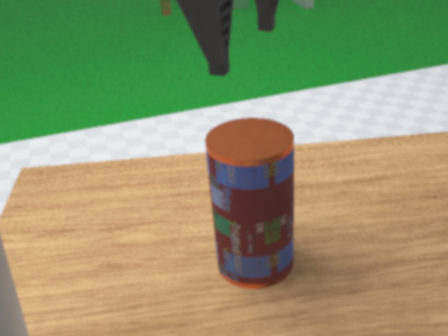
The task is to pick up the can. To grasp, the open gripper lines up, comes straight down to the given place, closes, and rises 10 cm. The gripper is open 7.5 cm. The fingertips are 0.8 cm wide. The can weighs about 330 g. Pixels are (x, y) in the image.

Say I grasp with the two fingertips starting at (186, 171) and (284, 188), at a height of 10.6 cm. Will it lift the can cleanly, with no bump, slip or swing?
No
